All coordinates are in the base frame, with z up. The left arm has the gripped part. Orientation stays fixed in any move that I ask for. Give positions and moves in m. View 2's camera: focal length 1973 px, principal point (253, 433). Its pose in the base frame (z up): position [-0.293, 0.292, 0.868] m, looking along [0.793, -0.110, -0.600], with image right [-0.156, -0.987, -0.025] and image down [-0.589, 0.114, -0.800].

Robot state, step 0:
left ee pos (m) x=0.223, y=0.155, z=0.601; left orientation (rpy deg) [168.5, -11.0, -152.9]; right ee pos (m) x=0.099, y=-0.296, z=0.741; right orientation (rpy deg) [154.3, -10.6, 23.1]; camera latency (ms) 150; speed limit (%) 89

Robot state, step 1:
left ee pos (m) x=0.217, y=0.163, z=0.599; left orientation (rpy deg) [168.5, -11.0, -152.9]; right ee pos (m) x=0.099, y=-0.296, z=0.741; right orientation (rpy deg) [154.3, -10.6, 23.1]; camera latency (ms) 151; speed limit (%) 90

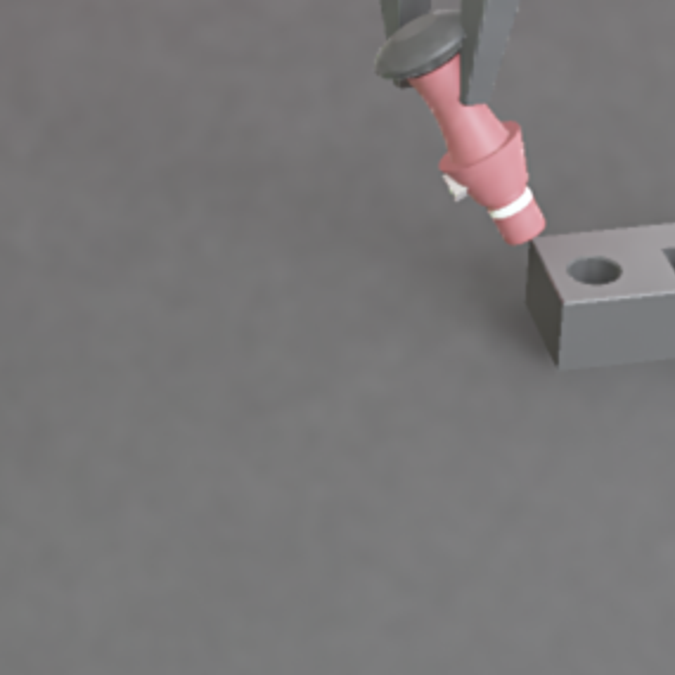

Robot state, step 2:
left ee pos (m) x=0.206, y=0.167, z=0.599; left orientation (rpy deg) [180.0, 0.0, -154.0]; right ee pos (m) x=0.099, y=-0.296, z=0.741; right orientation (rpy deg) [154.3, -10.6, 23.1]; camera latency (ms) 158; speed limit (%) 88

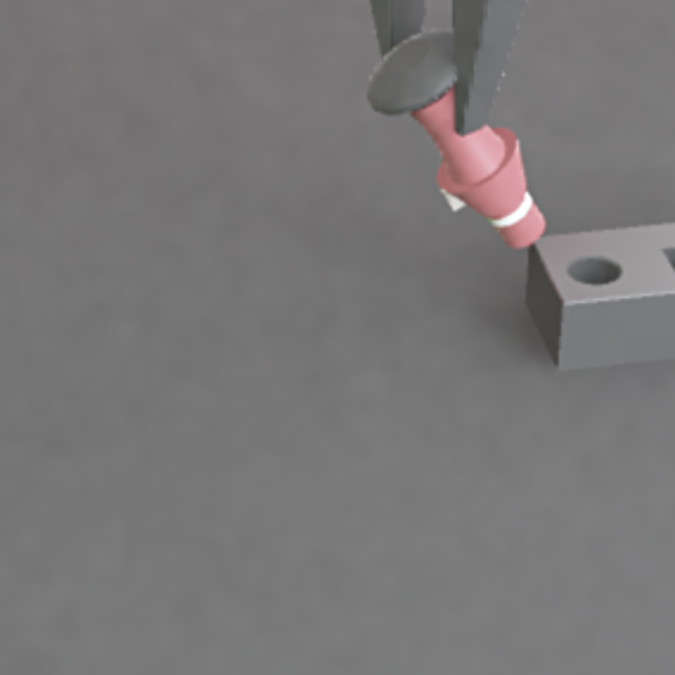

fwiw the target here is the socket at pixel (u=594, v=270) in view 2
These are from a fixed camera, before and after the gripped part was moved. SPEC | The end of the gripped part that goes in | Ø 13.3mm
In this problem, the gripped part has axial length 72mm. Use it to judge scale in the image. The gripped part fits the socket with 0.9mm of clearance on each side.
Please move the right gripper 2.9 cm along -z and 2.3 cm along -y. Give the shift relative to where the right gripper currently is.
x=0.000, y=-0.023, z=-0.029
